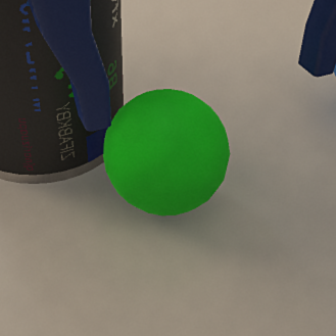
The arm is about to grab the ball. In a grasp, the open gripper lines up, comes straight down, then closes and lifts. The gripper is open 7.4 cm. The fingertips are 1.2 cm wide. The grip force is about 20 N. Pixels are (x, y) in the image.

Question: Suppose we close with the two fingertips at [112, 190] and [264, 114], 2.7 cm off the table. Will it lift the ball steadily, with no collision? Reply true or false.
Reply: true
